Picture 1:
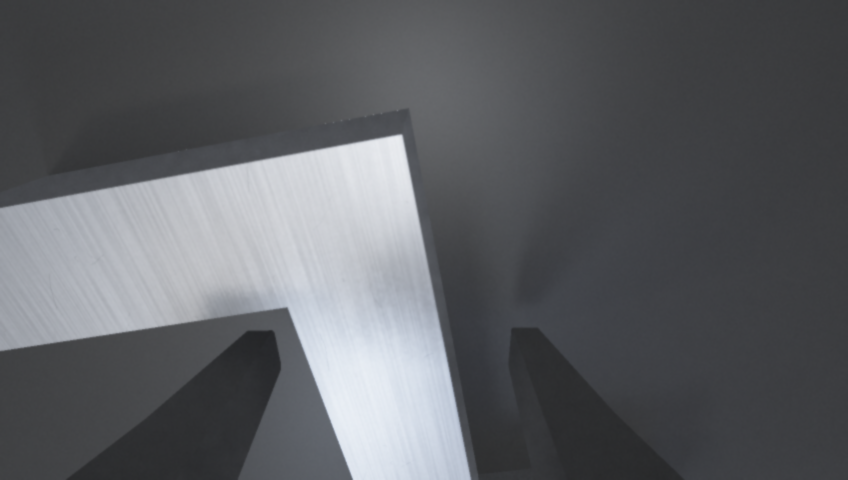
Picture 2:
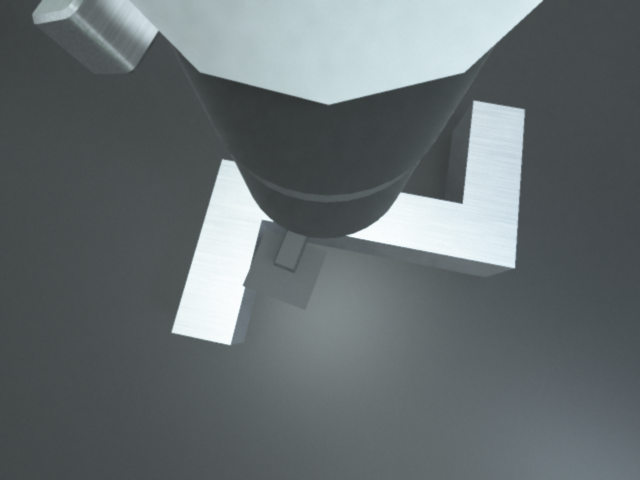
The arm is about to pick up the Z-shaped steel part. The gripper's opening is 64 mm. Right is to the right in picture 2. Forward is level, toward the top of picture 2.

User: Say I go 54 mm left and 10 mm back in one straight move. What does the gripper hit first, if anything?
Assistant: The Z-shaped steel part
